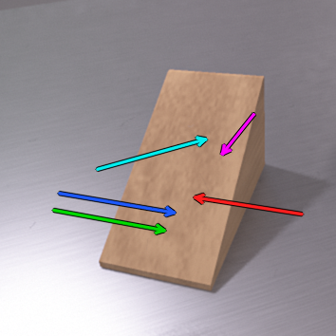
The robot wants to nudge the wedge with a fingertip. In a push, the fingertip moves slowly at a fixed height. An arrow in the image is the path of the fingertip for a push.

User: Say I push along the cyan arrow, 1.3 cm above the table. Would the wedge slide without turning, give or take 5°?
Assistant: No.
